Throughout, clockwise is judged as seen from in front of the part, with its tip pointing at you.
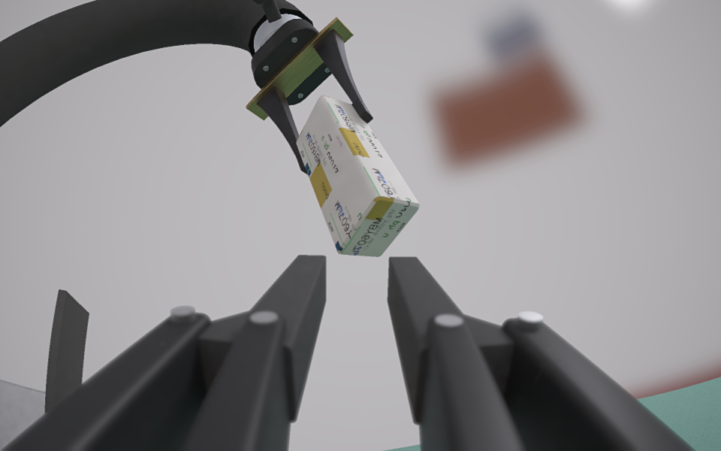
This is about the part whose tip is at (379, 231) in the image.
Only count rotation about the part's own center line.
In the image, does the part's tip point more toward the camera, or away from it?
toward

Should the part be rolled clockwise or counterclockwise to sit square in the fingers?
clockwise
